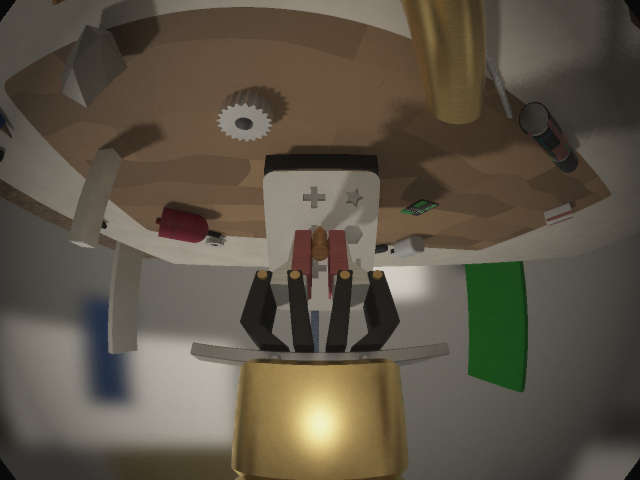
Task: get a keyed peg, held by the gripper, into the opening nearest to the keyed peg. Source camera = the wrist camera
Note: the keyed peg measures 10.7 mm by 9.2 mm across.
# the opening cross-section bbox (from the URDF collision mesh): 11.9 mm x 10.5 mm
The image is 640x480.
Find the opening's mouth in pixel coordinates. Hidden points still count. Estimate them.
(314, 234)
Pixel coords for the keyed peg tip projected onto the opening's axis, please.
(314, 236)
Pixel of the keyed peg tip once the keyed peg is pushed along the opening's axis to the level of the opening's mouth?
(319, 233)
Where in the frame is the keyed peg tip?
(319, 234)
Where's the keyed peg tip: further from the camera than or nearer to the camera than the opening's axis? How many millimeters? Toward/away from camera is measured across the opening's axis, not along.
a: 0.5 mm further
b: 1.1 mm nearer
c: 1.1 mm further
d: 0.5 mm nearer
b
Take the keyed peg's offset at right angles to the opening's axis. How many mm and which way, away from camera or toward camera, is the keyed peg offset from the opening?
1.1 mm toward the camera.
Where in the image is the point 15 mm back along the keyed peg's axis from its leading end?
(319, 244)
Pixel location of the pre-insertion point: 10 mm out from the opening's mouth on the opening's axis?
(314, 240)
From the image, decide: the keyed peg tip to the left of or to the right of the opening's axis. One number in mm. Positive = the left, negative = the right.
-3.4
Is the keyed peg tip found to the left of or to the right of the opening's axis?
right
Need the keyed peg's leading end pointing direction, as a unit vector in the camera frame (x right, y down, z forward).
[0.00, -0.37, 0.93]
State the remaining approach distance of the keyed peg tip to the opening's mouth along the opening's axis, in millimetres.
2.7 mm
